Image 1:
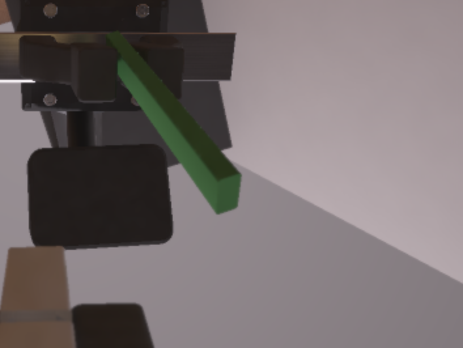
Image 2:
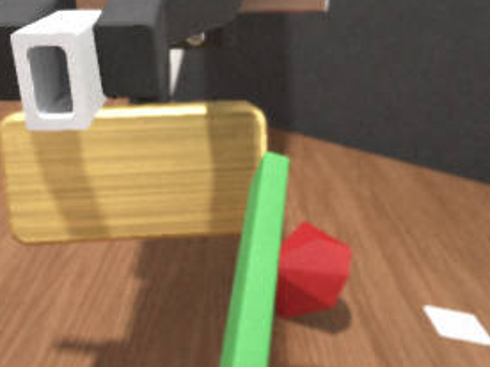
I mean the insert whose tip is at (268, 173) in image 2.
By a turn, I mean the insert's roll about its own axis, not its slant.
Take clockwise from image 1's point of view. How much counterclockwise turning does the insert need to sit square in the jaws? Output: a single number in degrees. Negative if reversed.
-14
